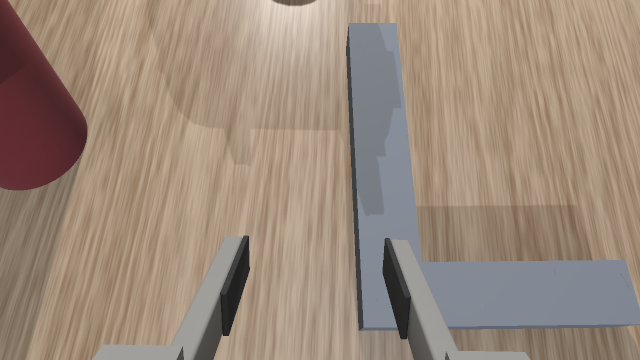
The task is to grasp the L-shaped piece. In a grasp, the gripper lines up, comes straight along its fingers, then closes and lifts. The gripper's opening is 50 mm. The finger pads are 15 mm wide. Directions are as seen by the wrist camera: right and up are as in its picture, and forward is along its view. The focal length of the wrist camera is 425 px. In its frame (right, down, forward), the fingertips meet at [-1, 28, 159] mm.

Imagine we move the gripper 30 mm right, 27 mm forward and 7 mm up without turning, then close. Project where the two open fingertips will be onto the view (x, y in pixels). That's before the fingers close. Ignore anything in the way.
[329, 226] and [443, 228]

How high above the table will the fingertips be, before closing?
22 mm

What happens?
It's held firmly, and lifts cleanly.
